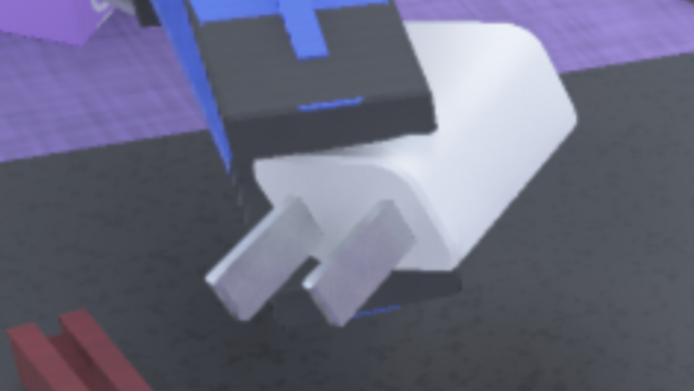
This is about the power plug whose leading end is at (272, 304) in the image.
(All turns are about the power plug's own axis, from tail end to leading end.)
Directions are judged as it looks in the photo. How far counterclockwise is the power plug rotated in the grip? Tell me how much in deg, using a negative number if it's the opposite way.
22

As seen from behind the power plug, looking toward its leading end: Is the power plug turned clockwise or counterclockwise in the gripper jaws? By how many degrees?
22° clockwise

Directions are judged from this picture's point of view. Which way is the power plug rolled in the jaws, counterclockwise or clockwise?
Counterclockwise

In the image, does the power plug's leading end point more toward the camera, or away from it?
Toward

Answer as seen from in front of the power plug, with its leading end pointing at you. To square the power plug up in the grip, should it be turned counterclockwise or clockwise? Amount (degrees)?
22° clockwise
